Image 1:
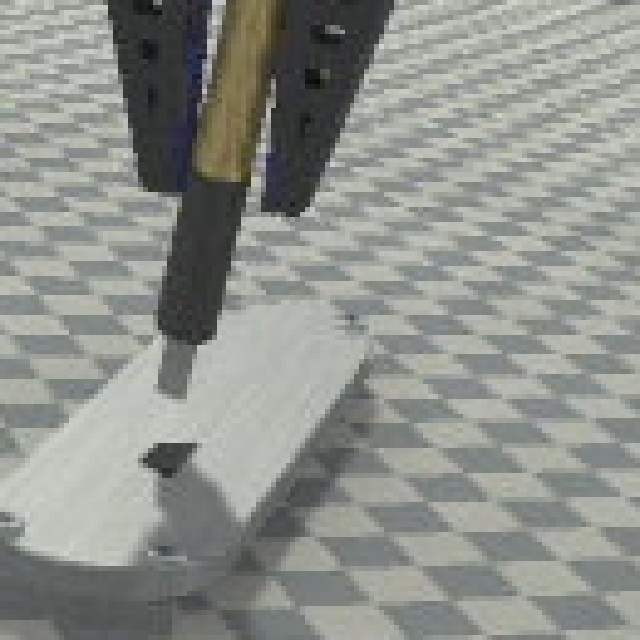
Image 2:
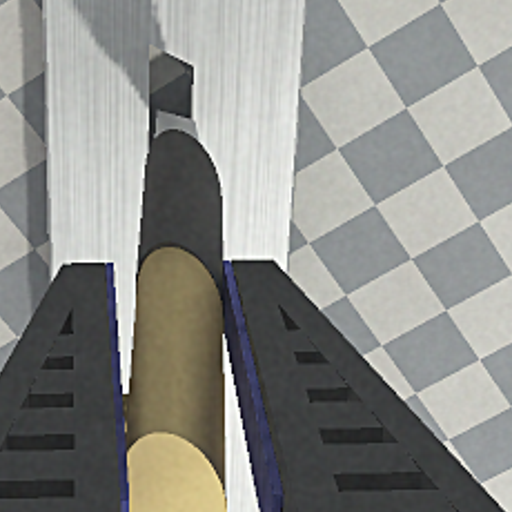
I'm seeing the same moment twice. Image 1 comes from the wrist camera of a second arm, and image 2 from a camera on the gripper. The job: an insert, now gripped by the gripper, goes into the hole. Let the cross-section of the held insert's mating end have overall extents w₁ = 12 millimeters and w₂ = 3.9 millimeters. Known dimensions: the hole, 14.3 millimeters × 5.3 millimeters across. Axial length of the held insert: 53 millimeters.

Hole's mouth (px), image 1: (166,456)
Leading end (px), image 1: (171,386)
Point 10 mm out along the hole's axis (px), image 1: (174,383)
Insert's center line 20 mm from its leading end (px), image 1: (205,237)
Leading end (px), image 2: (185,150)
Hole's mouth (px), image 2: (170,98)
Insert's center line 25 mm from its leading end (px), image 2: (181,280)
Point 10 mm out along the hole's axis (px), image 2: (177,135)
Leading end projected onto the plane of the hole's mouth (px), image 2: (178,117)
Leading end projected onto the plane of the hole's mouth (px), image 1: (164,449)

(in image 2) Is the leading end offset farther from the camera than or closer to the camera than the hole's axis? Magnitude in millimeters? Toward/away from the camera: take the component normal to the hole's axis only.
3 mm farther

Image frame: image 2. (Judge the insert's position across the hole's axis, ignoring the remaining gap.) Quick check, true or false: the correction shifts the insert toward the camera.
True

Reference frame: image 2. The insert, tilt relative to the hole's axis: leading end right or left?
Right

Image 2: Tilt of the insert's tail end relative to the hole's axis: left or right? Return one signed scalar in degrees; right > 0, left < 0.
-6

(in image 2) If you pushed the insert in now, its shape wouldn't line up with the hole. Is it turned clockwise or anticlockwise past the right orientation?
It's turned anticlockwise past it.

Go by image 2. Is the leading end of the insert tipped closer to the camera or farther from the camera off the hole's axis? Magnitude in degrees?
2 degrees closer

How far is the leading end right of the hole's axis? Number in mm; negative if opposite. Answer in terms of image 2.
1

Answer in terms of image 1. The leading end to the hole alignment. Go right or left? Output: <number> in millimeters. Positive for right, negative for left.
0

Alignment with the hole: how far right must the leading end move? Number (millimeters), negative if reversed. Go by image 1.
0

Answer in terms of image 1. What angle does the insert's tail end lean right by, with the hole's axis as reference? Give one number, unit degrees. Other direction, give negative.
7

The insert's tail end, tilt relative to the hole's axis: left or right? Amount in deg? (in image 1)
7 degrees right
